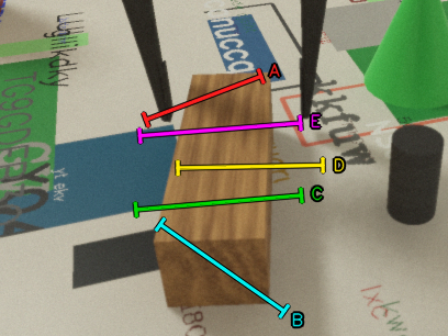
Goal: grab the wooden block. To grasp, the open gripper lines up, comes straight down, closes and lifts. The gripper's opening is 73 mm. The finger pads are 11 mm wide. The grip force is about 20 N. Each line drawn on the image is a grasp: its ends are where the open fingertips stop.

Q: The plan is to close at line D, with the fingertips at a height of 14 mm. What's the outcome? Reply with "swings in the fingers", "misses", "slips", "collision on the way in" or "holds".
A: holds
